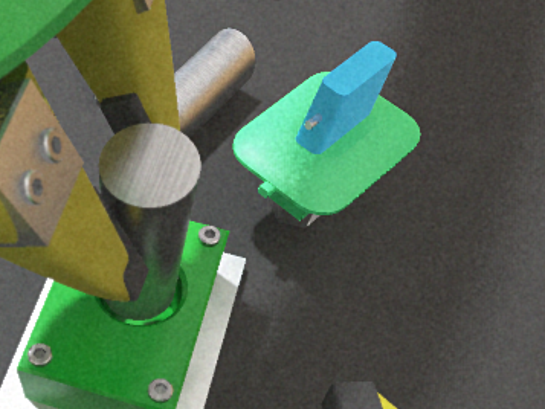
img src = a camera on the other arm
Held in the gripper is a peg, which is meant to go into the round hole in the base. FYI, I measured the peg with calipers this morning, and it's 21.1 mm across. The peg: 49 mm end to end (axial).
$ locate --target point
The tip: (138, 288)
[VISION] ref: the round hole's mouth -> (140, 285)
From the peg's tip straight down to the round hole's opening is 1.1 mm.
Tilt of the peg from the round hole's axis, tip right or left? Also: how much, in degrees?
right, 1°
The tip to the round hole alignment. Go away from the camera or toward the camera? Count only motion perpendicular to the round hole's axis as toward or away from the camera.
away
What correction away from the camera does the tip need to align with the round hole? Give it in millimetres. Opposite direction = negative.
+1.7
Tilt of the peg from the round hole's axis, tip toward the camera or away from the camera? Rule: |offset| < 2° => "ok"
away
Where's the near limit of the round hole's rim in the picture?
(136, 322)
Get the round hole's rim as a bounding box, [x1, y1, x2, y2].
[97, 250, 183, 322]
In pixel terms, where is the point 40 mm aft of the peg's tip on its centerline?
(146, 194)
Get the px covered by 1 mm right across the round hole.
3.4
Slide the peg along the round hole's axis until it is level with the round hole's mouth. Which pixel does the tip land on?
(138, 290)
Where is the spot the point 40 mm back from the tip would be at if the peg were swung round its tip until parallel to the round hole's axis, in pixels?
(150, 183)
